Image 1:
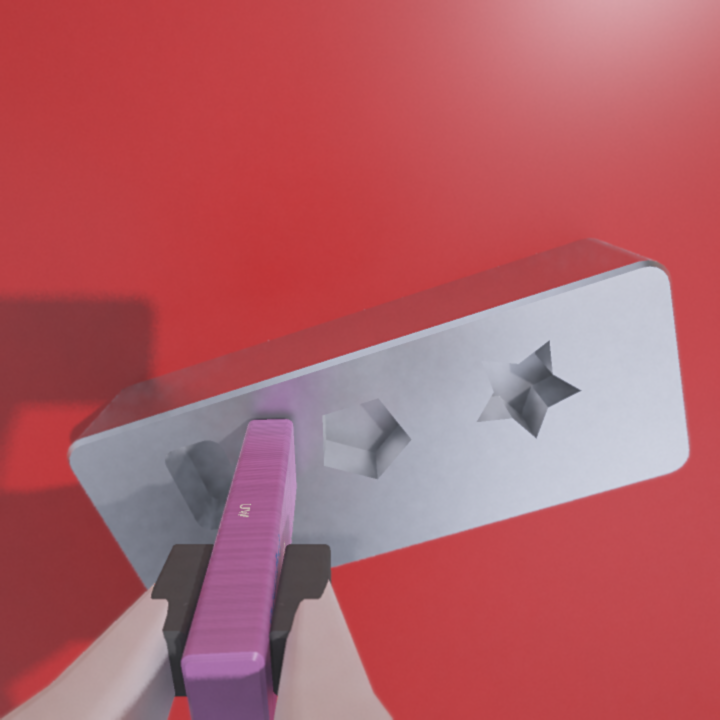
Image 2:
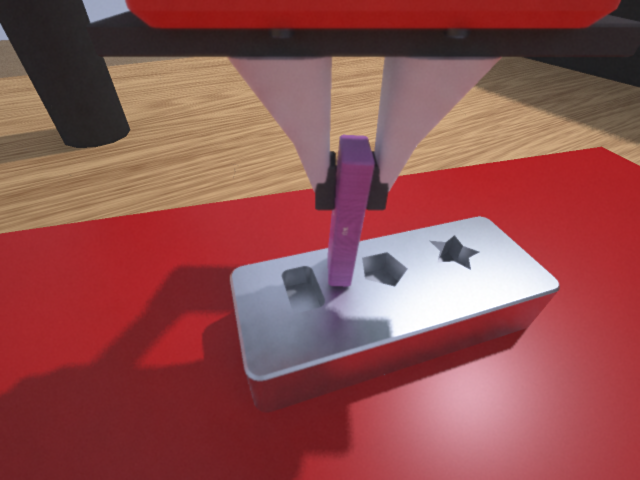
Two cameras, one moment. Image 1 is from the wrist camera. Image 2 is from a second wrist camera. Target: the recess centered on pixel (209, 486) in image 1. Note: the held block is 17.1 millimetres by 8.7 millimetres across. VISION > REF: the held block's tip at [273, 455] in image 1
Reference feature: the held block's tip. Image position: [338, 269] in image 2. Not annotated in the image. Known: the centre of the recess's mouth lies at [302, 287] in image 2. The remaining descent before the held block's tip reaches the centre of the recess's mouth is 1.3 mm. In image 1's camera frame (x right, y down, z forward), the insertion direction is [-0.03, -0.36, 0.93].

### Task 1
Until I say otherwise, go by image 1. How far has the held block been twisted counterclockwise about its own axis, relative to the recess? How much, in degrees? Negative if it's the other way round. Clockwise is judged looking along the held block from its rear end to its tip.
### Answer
-18
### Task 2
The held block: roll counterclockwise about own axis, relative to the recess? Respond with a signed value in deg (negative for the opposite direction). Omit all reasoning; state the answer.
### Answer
-18
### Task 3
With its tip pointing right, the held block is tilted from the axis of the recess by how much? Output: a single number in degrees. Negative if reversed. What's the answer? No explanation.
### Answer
-2
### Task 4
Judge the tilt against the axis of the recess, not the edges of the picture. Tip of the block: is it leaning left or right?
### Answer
Left.
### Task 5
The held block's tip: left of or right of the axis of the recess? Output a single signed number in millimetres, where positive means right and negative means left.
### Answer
10
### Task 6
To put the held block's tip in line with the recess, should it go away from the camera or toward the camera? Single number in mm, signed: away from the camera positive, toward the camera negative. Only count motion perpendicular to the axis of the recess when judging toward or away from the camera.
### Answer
12
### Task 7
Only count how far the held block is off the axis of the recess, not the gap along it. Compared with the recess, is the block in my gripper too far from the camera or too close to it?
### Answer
It's too close to the camera.
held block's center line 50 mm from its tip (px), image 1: [230, 698]
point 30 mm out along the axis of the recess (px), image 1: [163, 602]
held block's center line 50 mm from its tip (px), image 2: [355, 152]
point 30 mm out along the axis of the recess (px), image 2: [301, 226]
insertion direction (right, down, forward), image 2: [-0.03, 0.74, 0.67]
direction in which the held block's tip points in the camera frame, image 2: [-0.06, 0.73, 0.68]
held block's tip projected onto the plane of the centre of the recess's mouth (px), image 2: [338, 272]
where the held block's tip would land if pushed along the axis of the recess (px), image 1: [274, 452]
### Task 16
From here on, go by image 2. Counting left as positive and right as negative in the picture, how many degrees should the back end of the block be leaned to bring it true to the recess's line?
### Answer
2°
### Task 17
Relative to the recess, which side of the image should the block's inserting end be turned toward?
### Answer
Right
